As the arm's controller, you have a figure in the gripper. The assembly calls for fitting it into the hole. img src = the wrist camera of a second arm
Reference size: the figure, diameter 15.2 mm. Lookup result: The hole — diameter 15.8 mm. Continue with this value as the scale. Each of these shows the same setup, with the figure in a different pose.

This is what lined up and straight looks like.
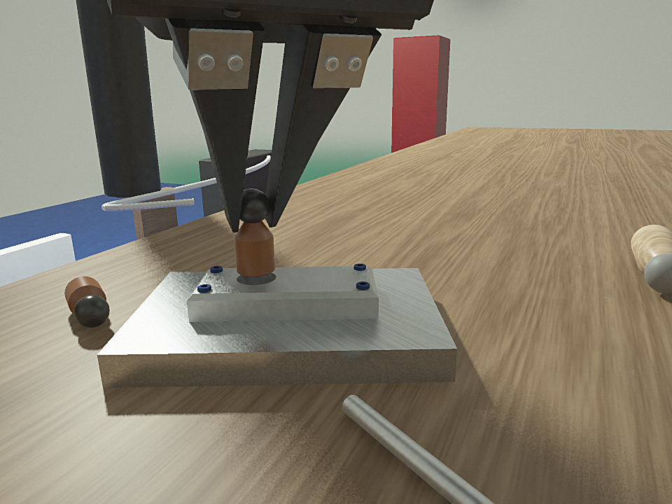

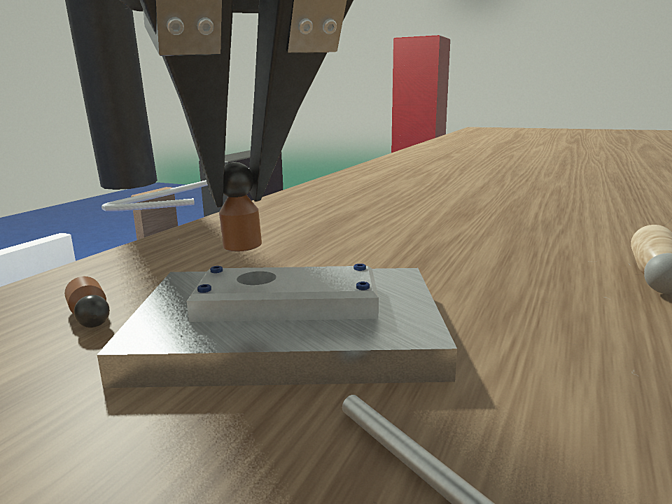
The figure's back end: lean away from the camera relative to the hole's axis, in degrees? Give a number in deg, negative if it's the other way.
-0.4
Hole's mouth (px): (256, 277)
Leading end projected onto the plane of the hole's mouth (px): (245, 276)

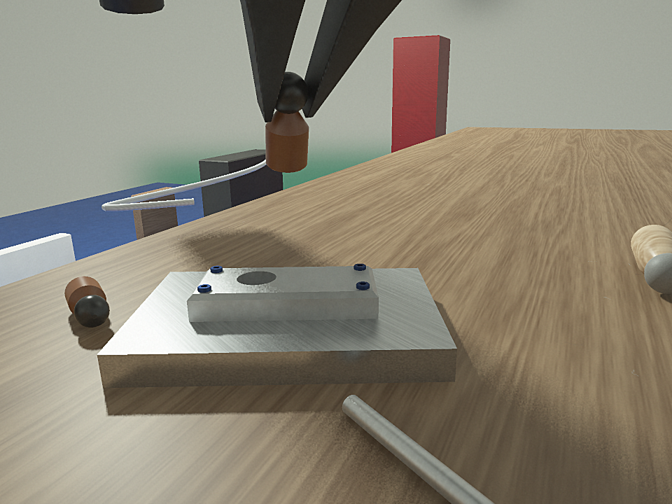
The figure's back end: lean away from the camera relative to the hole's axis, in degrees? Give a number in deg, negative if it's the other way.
-20.2
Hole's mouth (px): (256, 277)
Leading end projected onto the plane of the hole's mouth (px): (291, 280)

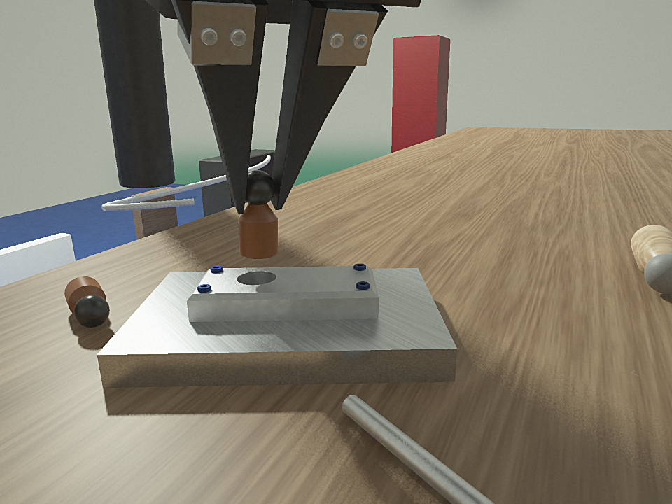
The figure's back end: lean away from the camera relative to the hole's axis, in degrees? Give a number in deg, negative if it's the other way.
0.9
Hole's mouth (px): (256, 277)
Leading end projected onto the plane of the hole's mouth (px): (260, 276)

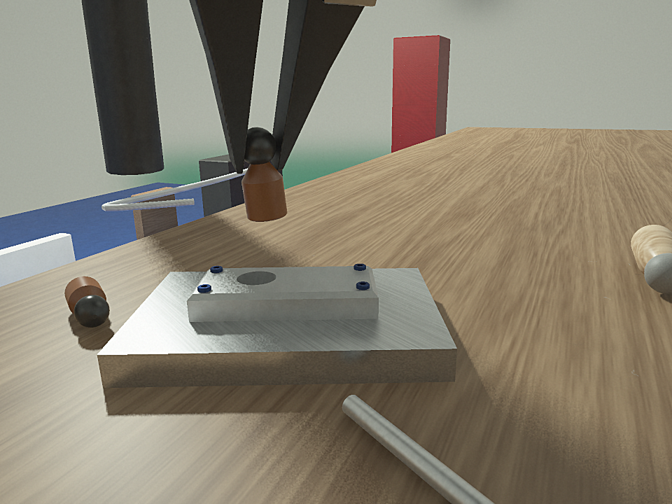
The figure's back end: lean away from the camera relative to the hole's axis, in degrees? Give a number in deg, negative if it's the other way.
-2.1
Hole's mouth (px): (256, 277)
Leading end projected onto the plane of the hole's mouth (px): (271, 281)

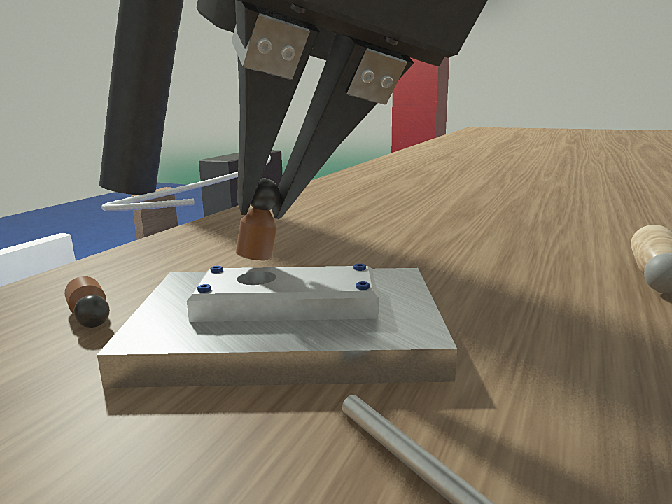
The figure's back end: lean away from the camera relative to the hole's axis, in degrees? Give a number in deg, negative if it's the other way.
4.6
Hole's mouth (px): (256, 277)
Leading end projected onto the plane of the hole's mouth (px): (254, 267)

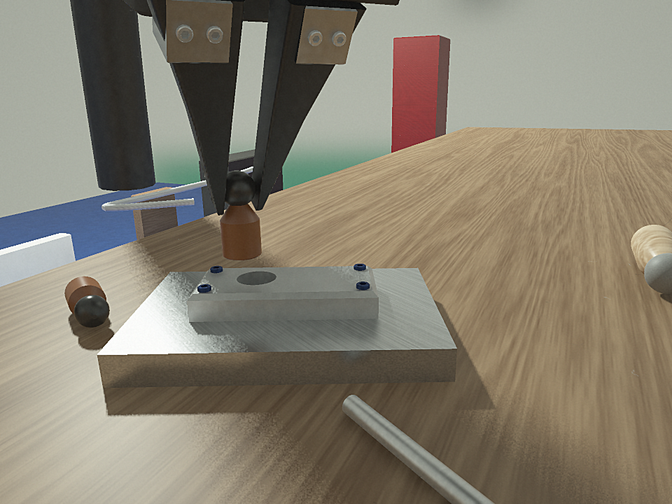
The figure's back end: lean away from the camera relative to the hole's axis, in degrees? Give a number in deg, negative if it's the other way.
0.0
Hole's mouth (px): (256, 277)
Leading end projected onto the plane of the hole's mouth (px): (244, 279)
